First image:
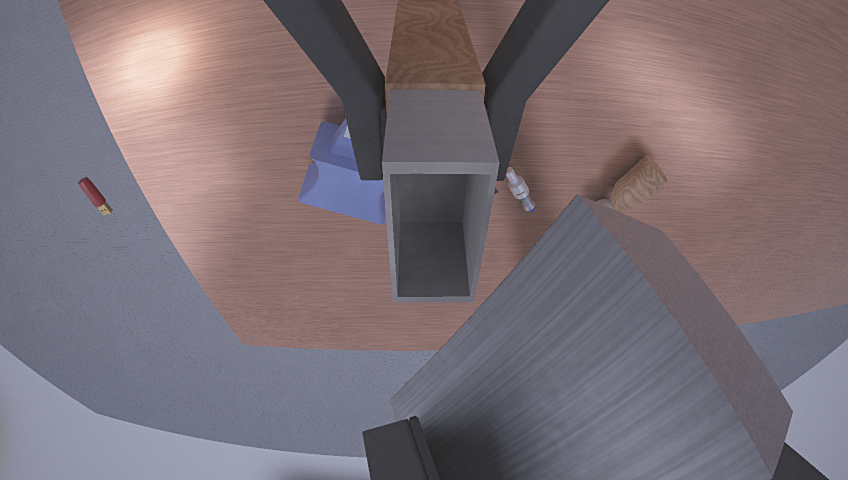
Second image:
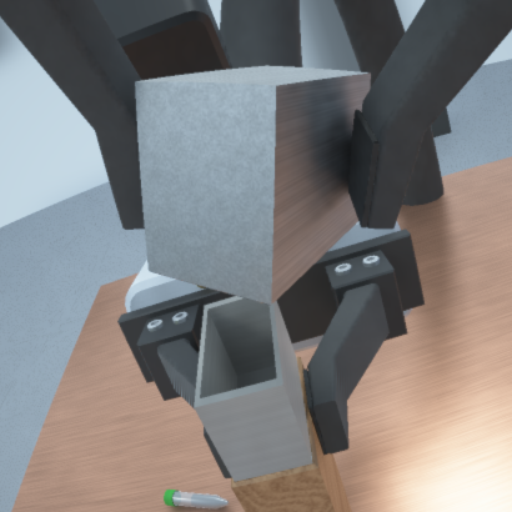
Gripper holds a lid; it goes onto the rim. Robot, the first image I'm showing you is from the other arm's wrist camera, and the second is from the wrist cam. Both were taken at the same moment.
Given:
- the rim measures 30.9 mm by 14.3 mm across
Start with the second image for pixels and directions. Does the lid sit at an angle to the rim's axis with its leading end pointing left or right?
left
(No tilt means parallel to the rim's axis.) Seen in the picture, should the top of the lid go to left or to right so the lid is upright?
left
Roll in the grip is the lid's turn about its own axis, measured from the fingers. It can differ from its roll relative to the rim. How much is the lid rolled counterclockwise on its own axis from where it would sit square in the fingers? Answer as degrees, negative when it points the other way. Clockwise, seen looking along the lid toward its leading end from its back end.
-30
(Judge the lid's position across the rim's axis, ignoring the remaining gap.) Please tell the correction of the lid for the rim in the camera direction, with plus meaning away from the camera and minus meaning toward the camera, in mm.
-1.0 mm
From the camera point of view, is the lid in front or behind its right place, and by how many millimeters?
Behind, 1.0 mm
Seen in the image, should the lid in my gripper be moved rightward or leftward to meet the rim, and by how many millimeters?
Leftward, 10.5 mm
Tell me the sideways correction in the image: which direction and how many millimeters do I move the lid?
Left, 10.5 mm
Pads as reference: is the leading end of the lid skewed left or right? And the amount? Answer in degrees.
0°
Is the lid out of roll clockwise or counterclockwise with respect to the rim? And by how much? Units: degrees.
clockwise, 30°
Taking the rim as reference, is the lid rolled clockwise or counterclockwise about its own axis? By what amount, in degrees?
clockwise, 30°
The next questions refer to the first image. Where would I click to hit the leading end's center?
(523, 322)
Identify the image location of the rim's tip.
(436, 245)
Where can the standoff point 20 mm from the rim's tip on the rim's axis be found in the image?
(441, 372)
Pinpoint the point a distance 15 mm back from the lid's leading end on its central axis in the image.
(581, 428)
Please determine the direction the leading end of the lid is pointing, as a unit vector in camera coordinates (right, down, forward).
[-0.32, -0.69, 0.65]
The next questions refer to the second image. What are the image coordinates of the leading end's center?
(267, 243)
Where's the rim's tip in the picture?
(237, 339)
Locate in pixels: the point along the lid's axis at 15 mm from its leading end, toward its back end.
(269, 153)
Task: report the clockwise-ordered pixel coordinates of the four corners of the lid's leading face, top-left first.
(148, 272), (264, 202), (360, 221), (271, 306)
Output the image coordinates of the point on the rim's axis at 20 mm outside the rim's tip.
(196, 240)
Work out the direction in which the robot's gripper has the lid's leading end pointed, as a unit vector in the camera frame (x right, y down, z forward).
[0.00, 0.88, 0.48]
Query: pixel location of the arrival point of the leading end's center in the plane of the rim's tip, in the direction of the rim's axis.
(292, 315)
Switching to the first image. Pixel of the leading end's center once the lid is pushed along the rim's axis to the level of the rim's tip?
(507, 233)
